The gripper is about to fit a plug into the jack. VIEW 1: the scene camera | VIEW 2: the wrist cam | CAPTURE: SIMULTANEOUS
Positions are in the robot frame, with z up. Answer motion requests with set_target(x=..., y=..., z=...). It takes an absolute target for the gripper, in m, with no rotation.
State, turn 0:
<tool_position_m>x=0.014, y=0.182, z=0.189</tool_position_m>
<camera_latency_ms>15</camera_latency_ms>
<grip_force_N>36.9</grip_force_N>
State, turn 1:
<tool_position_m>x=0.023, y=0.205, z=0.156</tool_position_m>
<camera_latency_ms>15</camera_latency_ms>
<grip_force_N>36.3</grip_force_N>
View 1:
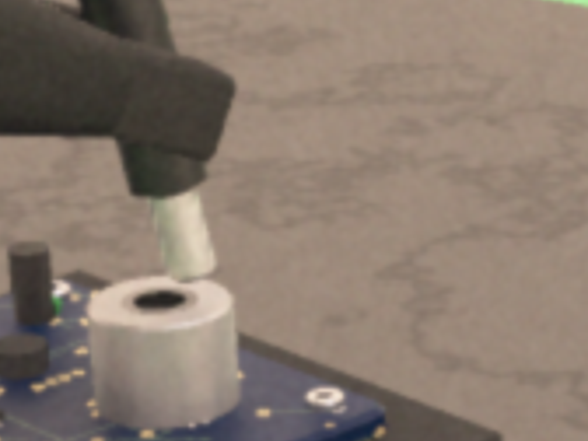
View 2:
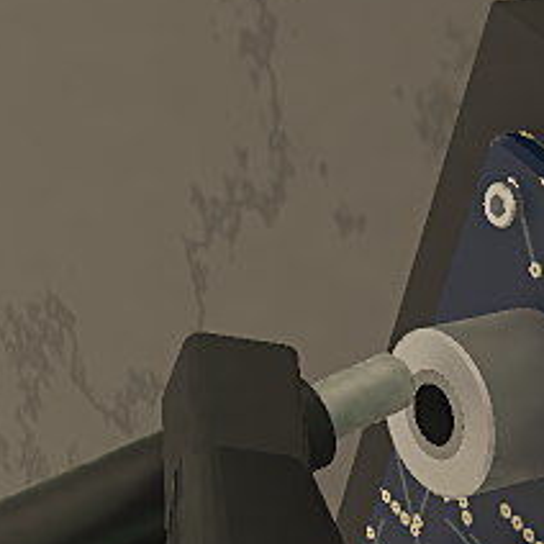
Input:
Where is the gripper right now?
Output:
x=0.023, y=0.205, z=0.156
